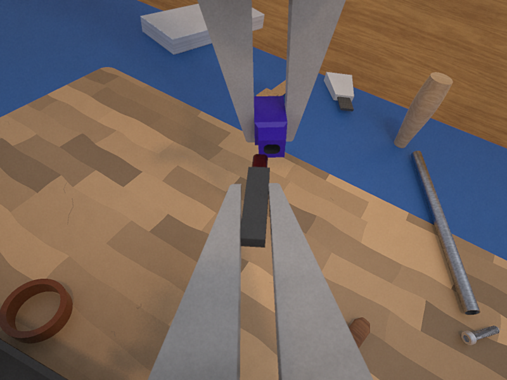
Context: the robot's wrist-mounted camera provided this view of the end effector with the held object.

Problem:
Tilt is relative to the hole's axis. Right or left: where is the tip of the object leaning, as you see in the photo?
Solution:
right
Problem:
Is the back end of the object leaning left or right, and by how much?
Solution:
Left, 5°
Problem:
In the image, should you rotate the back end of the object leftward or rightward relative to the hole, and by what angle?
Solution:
Rightward, 5°
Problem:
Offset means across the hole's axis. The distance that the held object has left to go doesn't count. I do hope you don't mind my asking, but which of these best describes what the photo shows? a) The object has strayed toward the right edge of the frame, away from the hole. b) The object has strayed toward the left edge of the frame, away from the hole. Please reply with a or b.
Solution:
b
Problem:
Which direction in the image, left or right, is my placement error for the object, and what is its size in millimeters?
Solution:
Left, 4.8 mm
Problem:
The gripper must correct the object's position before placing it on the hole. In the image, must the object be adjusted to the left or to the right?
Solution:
To the right
